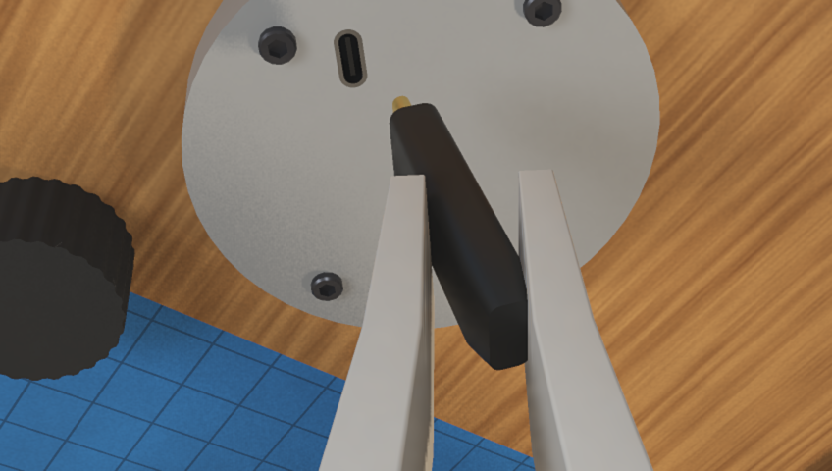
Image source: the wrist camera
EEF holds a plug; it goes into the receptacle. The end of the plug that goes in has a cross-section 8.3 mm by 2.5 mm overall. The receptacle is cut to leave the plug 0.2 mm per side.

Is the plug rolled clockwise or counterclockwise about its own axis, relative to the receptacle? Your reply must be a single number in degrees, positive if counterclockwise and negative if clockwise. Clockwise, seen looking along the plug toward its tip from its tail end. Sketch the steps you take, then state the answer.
Across its tip, its midline runs from (393, 121) to (410, 118)
Matched to the receptacle, that would run from (393, 121) to (410, 117)
So it's rolled about 2° clockwise
So: -2

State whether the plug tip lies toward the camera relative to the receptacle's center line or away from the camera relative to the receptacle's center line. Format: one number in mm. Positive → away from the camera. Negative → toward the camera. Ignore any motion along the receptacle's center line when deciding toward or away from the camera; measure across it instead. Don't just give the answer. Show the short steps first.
Tip at (401, 119), receptacle at (350, 59)
Gap along the axis ≈ 15.6 mm
Pushed straight in, it lands at (392, 65)
Its miss has a component of 12.6 px away from the camera
Scale that way ≈ 5.71 px/mm
Offset = 12.6 / 5.71 = 2.2 mm
So: 2.2

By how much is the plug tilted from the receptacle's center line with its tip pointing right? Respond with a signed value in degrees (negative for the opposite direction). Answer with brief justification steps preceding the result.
Tip at (401, 119)
30 mm back along its center line: (465, 246)
If it were straight, that would be at (426, 253)
The difference has a component of 39.7 px right
At about 8.22 px/mm, that's 39.7 / 8.22 = 4.8 mm
Its tail end leans asin(4.8 / 30) = 9° that way, so its tip points left
So: -9

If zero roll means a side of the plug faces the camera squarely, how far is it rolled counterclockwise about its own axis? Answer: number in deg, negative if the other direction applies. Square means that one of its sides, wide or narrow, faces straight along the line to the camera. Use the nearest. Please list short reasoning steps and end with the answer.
Across its tip, its midline runs from (393, 121) to (410, 118)
Square to the camera, that would run from (394, 123) to (409, 116)
So it's rolled about 18° clockwise
So: -18

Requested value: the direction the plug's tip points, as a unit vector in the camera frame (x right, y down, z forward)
[-0.27, -0.59, 0.76]
